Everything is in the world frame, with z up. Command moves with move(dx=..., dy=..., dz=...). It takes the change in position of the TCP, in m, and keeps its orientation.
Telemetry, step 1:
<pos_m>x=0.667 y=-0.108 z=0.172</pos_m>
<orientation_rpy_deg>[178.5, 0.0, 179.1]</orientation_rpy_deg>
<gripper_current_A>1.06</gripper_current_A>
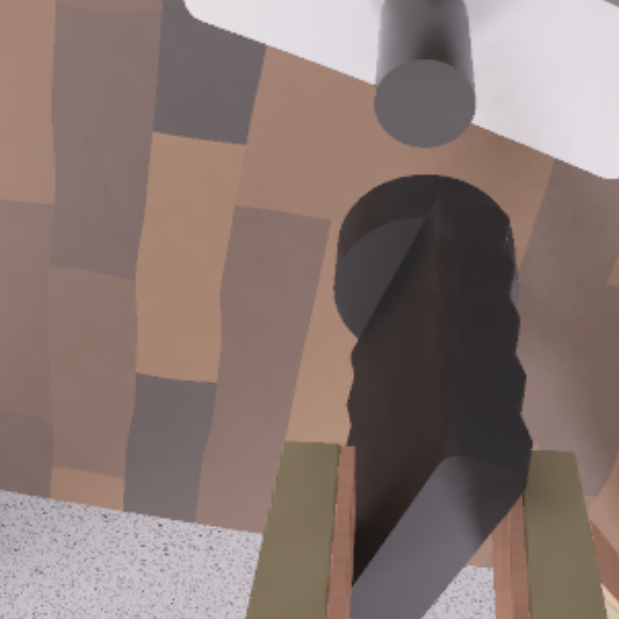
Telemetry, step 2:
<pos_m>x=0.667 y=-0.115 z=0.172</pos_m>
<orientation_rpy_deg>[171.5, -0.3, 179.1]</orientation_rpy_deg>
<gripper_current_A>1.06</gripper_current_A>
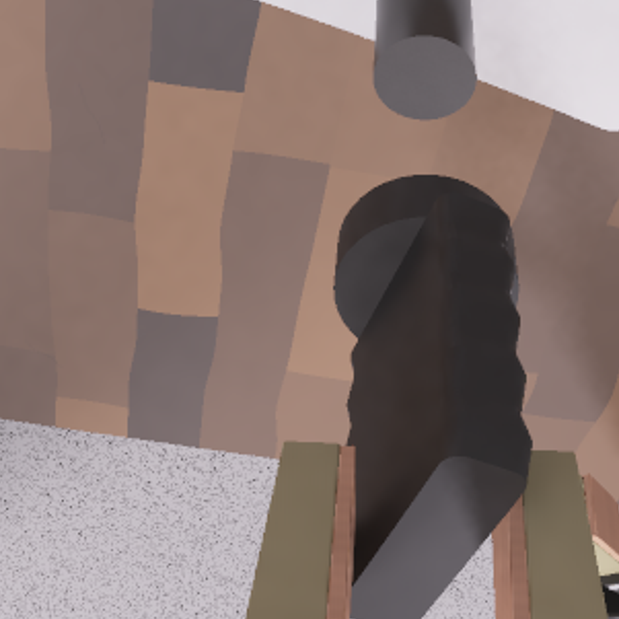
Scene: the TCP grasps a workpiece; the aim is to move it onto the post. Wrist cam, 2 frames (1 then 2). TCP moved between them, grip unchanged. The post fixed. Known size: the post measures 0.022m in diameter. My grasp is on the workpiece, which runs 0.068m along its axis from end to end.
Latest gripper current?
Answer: 1.06 A

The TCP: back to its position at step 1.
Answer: move(dx=0.000, dy=0.007, dz=0.000)

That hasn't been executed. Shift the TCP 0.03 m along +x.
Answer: move(dx=0.030, dy=0.000, dz=0.000)
